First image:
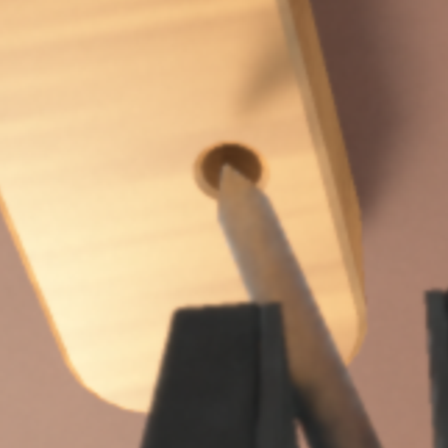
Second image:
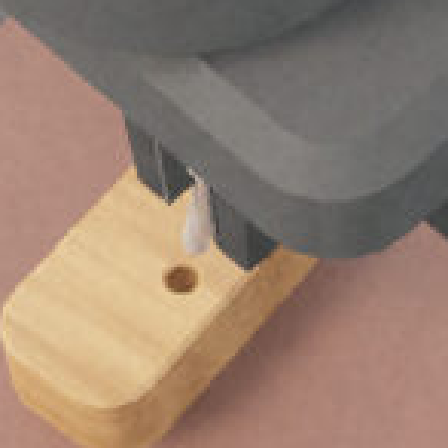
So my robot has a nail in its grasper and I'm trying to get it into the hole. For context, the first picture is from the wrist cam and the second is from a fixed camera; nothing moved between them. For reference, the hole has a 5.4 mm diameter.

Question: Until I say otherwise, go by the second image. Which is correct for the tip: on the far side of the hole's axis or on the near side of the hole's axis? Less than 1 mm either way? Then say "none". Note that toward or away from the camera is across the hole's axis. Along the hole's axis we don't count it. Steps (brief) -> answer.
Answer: The second image: tip at (193, 255), hole at (182, 277)
The first image: tip at (226, 168), hole at (231, 172)
Let g be the gap along the axis, d the offset away from the second image's camera, and s the offset to the right in the second image
s ≈ 2.3 mm
In the second image it looks 3.2 mm out along the axis: 0.52 g + 0.86 d = 3.2
In the first image it looks -0.4 mm out along the axis: 0.54 g - 0.36 d - 0.76 s = -0.4
Solving: g = 3.5 mm, d = 1.6 mm
So: Far side
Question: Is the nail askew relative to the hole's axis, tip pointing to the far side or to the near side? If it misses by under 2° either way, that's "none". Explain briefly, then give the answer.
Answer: Tip at (193, 255)
20 mm back along its center line: (203, 211)
If it were straight, that would be at (182, 189)
The difference has a component of 23.2 px to the near side
At about 5.43 px/mm, that's 23.2 / 5.43 = 4.3 mm
Its back end leans asin(4.3 / 20) = 12° that way, so its tip points to the far side
So: Far side
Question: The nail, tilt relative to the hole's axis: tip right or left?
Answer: Left
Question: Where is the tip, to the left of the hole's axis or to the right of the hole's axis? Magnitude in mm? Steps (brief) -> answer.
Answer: Tip at (193, 255), hole at (182, 277)
Gap along the axis ≈ 3.6 mm
Pushed straight in, it lands at (194, 266)
Its miss has a component of 13.9 px right
Scale that way ≈ 6.14 px/mm
Offset = 13.9 / 6.14 = 2.3 mm
So: Right, 2.3 mm
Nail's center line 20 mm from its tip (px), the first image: (282, 301)
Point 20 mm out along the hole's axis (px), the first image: (221, 307)
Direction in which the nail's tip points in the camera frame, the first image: [-0.40, -0.55, 0.73]
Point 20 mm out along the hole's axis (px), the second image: (171, 212)
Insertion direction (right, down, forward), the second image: [-0.01, 0.47, 0.88]
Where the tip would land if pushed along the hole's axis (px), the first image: (227, 146)
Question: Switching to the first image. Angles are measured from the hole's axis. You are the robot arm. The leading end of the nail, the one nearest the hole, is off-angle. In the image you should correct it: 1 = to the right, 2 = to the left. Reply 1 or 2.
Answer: 1
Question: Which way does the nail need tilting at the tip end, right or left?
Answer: Right
